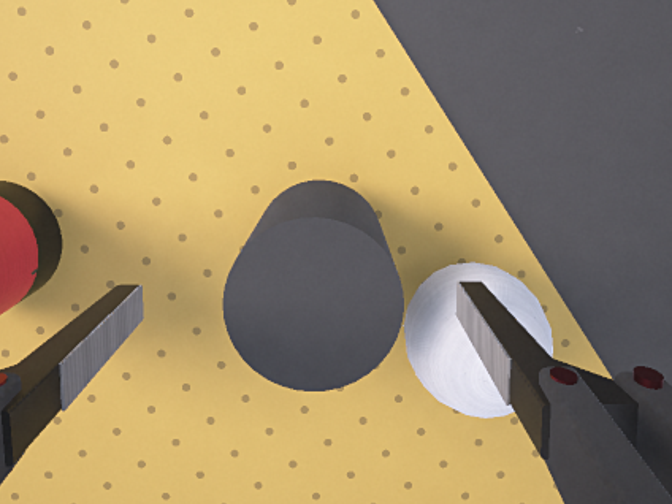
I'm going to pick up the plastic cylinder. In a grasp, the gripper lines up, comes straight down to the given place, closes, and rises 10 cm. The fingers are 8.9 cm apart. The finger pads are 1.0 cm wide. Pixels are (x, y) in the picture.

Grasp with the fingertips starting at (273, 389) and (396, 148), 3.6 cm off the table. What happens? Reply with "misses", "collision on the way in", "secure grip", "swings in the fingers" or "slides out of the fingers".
secure grip
